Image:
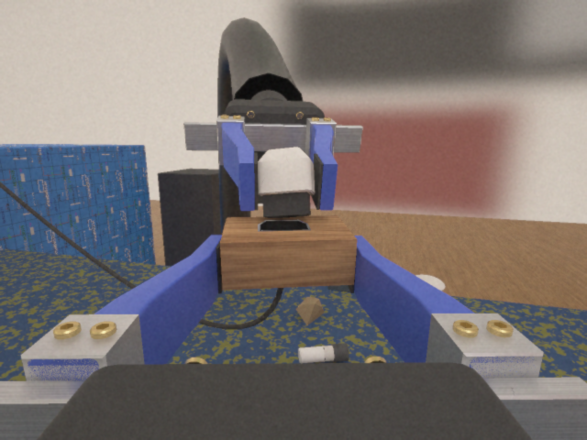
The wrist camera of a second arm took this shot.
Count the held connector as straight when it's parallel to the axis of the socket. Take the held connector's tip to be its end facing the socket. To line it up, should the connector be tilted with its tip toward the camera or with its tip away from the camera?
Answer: Tilt it 20.9° with its tip away from the camera.
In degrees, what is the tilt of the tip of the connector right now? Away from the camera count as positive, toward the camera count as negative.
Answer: -20.9°
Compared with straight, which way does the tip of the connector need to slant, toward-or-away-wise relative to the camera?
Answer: Away from the camera
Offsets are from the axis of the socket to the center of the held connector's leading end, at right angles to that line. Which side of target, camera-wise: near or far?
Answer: Far.
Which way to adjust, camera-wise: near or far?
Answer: Near.
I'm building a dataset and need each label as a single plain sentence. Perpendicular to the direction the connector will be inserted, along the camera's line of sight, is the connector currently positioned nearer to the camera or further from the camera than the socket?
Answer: It is positioned further from the camera.
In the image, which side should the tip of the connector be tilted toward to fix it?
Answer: Left
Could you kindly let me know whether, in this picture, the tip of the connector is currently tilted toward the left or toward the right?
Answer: The tip is tilted toward the right.
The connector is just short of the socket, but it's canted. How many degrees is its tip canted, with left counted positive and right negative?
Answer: -3.4°
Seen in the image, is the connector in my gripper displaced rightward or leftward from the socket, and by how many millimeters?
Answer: Rightward, 2 mm
